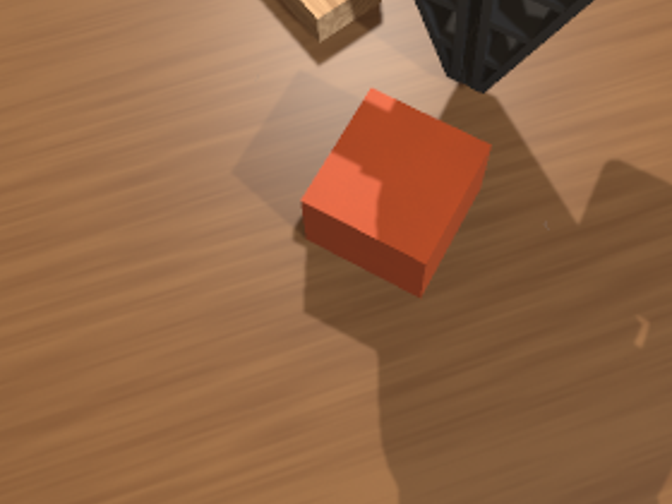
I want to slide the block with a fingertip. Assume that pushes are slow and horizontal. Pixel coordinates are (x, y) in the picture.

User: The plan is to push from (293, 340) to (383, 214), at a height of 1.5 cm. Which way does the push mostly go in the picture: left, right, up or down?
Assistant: up

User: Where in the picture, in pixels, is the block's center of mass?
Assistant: (396, 193)

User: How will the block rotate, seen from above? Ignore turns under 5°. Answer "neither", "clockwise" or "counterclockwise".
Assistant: neither
